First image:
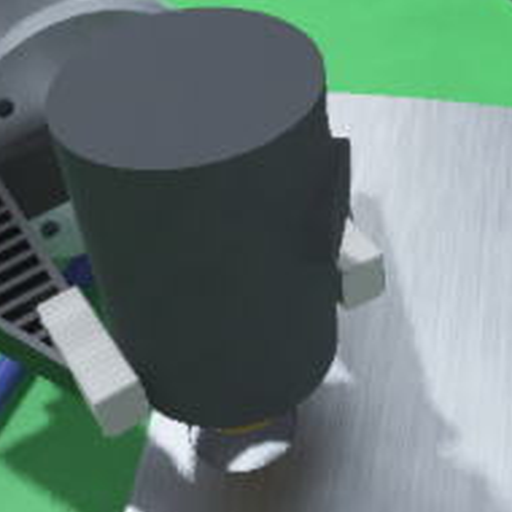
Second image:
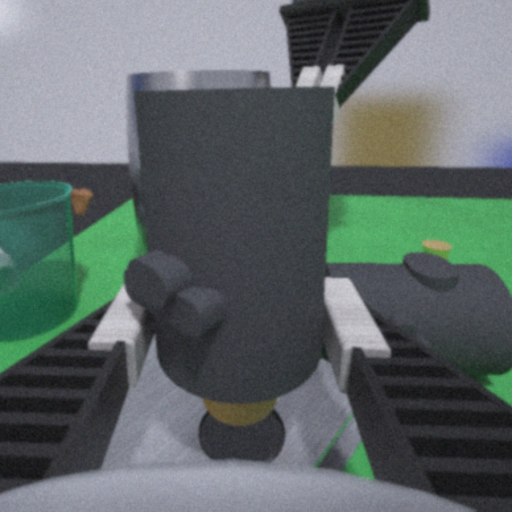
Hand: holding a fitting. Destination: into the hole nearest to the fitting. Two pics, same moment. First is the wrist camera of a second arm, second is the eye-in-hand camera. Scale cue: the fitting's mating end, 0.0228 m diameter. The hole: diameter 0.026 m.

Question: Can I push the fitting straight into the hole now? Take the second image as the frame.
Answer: Yes. It's lined up and straight, so guide it straight in.

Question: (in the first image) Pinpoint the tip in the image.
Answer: (239, 394)

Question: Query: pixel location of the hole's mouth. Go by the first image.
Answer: (242, 424)

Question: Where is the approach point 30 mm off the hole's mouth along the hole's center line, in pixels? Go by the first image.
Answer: (226, 345)

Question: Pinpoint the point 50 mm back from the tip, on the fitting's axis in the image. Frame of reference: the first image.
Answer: (211, 240)

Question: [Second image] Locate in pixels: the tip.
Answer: (239, 394)

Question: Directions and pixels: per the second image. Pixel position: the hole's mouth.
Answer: (241, 429)

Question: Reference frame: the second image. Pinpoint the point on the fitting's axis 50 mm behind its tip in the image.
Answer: (236, 240)

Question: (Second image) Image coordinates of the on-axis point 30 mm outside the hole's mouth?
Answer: (240, 346)

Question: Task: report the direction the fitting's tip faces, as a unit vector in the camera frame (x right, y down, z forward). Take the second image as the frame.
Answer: [0.02, 0.96, 0.27]

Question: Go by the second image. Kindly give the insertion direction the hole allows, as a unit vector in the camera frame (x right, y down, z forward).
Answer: [0.02, 0.96, 0.27]

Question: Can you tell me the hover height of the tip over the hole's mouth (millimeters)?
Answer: 12.4 mm

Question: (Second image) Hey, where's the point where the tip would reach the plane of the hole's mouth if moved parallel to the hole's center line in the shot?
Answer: (240, 427)

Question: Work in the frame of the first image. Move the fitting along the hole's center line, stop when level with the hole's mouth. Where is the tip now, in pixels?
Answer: (245, 425)
